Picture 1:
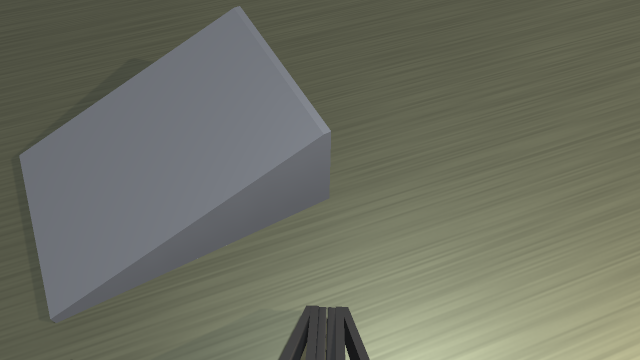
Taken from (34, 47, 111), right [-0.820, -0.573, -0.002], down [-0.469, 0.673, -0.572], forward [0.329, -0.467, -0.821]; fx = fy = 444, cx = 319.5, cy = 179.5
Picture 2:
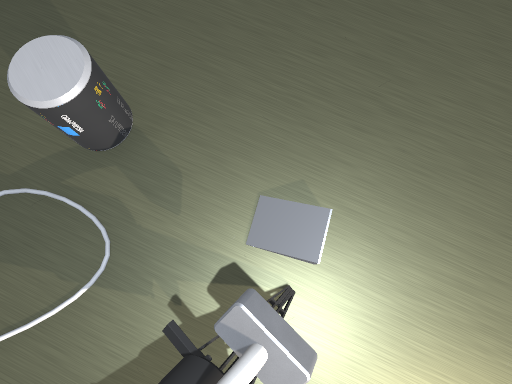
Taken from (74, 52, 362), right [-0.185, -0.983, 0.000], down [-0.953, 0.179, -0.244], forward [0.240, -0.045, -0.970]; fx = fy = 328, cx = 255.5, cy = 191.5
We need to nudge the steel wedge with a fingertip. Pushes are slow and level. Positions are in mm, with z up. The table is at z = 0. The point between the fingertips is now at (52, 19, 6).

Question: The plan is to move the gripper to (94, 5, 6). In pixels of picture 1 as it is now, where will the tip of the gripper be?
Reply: (232, 191)

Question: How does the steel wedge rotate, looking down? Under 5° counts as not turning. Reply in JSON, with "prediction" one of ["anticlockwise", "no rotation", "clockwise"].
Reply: {"prediction": "no rotation"}

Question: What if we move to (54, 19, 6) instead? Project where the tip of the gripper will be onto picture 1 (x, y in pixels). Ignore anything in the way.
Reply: (317, 310)

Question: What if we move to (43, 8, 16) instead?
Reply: (385, 286)

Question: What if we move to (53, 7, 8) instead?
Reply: (348, 273)

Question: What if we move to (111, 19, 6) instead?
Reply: (151, 194)
